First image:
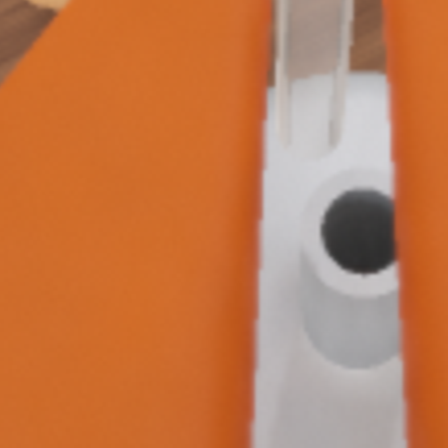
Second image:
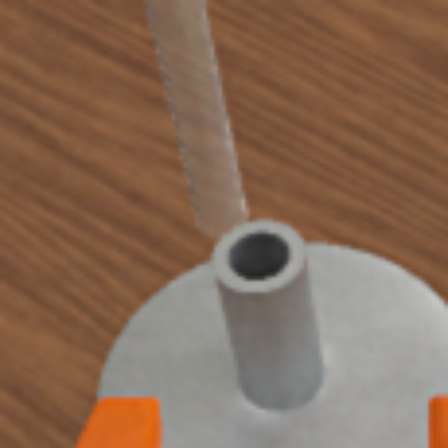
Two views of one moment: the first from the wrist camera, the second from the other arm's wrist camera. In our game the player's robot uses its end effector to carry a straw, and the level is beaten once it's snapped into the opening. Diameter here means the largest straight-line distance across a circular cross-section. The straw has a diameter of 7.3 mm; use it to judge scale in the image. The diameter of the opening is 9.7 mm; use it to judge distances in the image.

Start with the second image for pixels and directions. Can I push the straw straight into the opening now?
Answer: Not yet. Move the straw 4 mm right and 7 mm away from the camera. Then slide it straight in.
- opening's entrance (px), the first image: [363, 230]
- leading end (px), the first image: [309, 126]
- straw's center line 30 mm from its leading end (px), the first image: [314, 13]
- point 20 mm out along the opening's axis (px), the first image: [367, 171]
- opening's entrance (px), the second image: [259, 256]
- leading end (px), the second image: [222, 218]
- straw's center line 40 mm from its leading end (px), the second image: [175, 6]
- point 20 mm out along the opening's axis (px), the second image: [242, 167]
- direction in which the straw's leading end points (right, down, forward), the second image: [0.11, 0.66, 0.75]
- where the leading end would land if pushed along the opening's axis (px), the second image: [238, 296]
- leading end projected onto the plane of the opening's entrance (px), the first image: [309, 181]
